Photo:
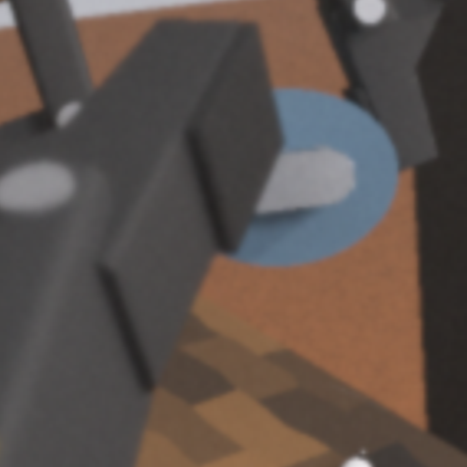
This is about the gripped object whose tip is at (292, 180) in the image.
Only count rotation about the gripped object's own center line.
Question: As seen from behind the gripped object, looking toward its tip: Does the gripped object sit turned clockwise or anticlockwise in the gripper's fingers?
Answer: Anticlockwise
